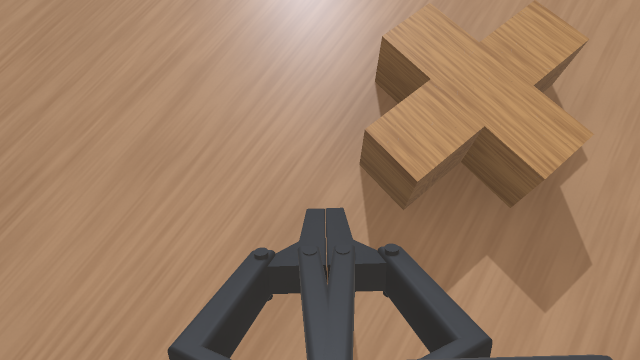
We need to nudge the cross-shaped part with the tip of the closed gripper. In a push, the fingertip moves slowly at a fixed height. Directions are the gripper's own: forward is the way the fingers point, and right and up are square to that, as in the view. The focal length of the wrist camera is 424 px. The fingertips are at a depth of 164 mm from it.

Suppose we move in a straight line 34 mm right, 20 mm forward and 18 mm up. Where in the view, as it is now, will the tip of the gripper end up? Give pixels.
(406, 155)

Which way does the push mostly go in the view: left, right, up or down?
right

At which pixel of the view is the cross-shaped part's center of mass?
(469, 104)

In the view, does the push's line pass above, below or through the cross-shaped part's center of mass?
Through it

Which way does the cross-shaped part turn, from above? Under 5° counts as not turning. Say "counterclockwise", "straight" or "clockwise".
straight

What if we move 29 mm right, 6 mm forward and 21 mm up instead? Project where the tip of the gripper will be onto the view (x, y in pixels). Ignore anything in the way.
(399, 162)

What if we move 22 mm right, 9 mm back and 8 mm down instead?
(386, 247)

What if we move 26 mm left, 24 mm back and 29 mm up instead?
(239, 180)

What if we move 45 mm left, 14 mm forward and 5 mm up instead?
(216, 195)
